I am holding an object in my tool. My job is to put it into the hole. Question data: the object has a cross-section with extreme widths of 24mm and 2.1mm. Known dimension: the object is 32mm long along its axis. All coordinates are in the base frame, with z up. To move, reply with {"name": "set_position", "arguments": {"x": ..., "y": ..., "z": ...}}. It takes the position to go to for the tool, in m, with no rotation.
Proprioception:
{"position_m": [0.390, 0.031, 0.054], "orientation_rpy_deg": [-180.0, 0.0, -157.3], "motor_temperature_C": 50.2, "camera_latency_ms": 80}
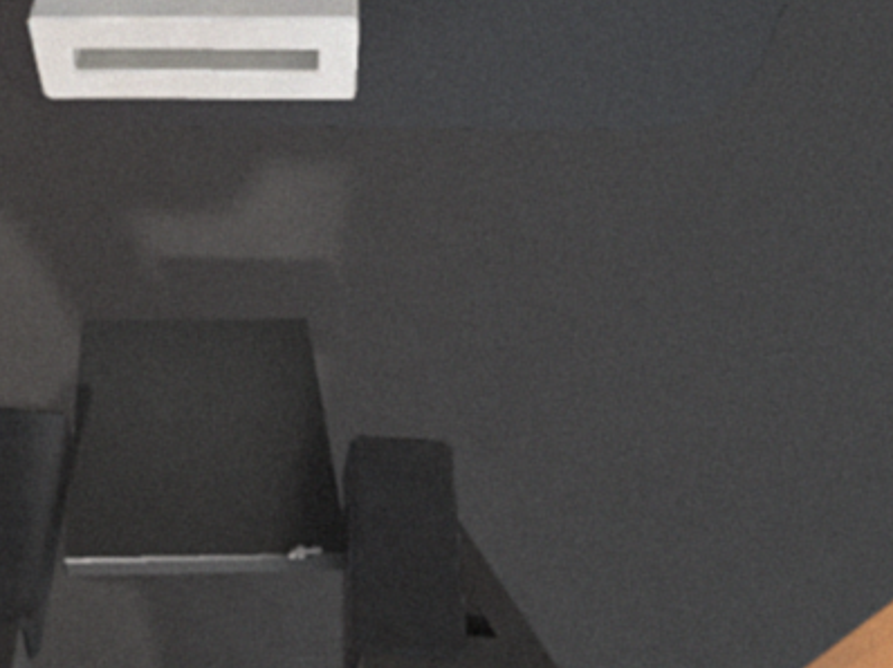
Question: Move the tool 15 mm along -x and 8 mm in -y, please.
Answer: {"name": "set_position", "arguments": {"x": 0.375, "y": 0.023, "z": 0.054}}
